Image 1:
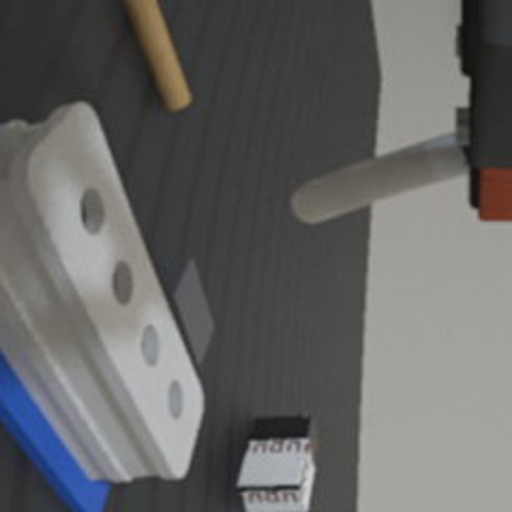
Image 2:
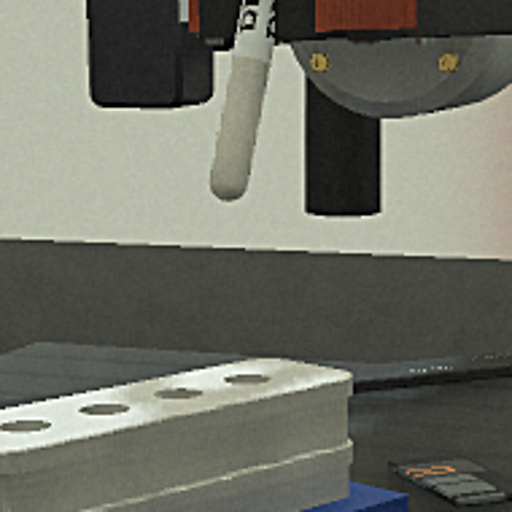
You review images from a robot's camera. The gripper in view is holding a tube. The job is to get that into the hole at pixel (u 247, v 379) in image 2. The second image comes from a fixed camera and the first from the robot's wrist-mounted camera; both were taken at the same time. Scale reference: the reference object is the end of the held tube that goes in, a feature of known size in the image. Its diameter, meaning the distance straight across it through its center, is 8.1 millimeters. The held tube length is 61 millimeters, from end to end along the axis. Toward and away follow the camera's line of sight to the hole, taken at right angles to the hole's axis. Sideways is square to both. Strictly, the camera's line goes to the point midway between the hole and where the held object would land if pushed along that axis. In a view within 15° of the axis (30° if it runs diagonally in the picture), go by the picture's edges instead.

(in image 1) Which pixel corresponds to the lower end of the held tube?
(296, 209)
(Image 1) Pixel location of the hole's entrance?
(92, 211)
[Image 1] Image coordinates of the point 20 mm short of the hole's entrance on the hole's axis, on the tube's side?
(186, 194)
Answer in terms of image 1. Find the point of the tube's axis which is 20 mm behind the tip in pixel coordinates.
(386, 176)
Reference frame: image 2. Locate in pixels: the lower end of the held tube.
(225, 200)
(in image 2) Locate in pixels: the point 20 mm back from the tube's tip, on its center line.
(242, 109)
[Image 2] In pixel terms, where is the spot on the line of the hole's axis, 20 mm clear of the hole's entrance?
(245, 286)
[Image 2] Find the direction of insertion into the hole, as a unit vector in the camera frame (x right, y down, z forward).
[0.01, 0.98, 0.17]
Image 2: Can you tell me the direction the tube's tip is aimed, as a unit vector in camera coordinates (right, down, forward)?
[-0.16, 0.96, -0.24]
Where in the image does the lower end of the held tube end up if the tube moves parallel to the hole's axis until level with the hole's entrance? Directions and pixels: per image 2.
(229, 387)
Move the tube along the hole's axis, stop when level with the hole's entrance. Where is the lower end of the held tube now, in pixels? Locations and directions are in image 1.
(110, 233)
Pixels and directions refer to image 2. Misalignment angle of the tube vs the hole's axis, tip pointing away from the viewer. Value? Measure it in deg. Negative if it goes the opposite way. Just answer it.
-24
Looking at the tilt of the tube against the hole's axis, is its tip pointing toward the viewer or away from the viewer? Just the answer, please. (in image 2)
toward
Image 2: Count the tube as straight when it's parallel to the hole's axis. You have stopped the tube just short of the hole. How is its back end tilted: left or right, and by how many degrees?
Right, 11°
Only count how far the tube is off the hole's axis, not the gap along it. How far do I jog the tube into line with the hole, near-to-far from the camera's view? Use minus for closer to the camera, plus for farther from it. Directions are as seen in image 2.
+8 mm
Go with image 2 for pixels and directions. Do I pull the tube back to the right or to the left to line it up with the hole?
right
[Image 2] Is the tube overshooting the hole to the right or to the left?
left
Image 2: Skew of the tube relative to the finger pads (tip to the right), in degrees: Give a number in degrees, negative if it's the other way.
-1
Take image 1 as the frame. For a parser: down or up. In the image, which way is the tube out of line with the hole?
down
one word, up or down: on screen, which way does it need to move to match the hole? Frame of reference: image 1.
up
